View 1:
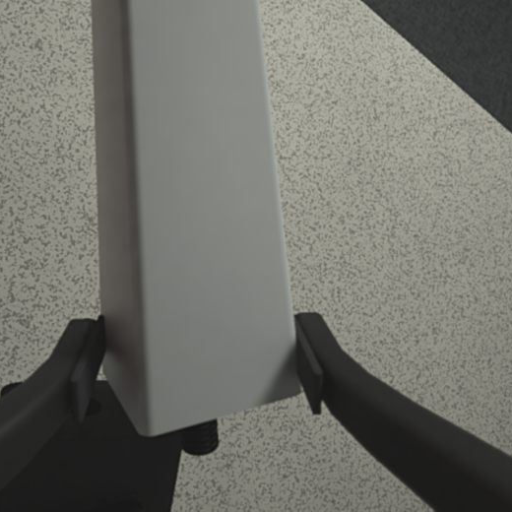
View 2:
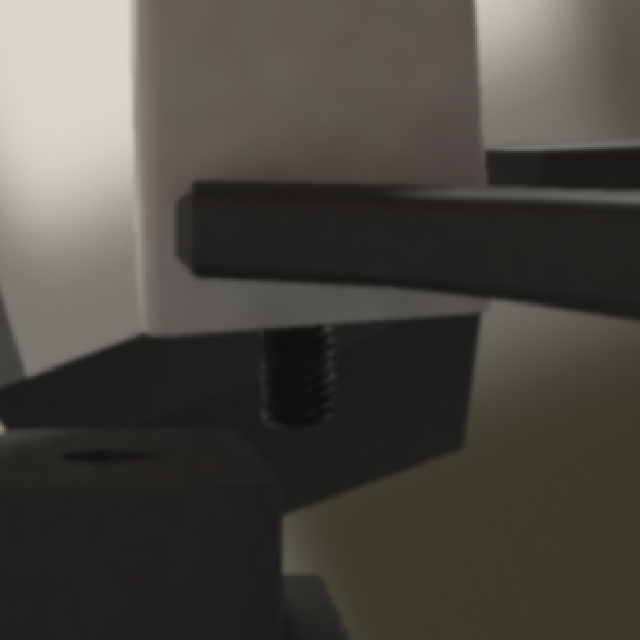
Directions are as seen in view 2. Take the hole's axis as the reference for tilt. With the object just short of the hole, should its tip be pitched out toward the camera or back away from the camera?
Out toward the camera

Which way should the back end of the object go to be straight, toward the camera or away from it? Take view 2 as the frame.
Away from the camera, by 13°.

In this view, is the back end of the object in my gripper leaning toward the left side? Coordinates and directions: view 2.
Yes

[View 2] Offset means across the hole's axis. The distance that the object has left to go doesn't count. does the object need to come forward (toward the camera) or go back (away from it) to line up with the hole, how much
forward, 22 mm

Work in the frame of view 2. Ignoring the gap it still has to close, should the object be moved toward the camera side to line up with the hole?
Yes

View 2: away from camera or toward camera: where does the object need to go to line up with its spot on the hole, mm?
toward camera, 22 mm

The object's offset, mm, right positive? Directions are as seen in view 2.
18 mm

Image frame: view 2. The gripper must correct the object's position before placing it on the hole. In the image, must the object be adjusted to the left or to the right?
To the left

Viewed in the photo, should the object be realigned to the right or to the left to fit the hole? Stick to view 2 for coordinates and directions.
Left
